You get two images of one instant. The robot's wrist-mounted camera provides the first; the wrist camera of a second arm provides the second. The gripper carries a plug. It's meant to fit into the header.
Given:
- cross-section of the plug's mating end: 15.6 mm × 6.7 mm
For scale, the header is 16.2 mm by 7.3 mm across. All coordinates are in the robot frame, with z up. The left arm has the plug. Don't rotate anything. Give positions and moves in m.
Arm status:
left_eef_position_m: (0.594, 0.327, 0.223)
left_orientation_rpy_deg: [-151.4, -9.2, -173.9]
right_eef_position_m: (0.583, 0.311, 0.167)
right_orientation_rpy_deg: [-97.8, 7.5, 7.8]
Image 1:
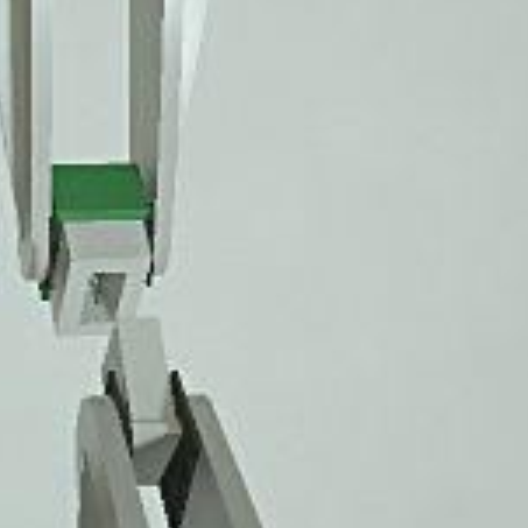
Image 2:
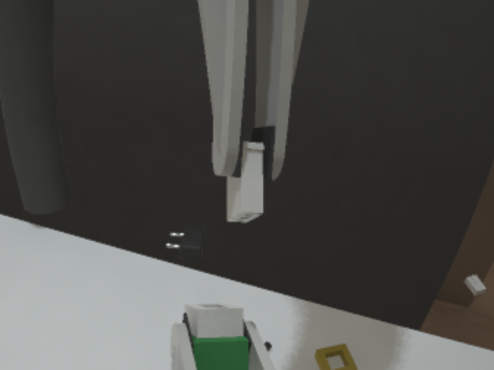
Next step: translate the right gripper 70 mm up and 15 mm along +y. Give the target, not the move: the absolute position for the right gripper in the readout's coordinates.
(0.583, 0.326, 0.237)
